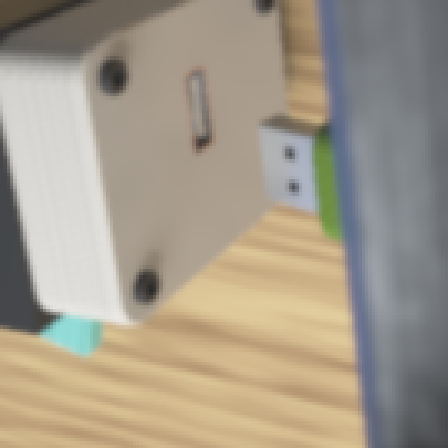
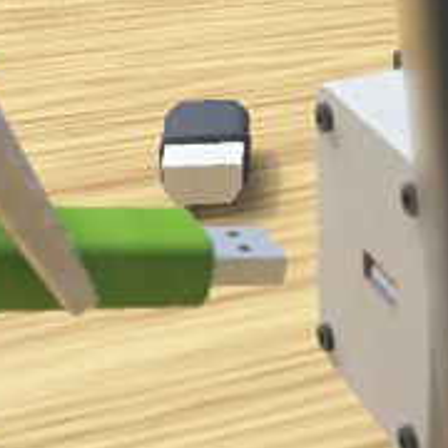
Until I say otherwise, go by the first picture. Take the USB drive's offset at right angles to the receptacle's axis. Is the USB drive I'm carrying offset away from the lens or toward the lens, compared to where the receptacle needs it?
It's offset toward the lens.
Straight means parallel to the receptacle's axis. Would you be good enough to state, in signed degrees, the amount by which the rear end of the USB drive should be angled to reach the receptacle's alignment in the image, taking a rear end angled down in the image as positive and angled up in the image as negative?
-6°
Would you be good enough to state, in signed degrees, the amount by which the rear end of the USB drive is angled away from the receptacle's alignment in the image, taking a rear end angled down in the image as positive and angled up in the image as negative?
+6°
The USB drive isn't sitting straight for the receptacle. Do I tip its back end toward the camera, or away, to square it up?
Away
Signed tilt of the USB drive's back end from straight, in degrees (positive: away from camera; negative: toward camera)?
-11°
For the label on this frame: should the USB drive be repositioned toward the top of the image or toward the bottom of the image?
Top
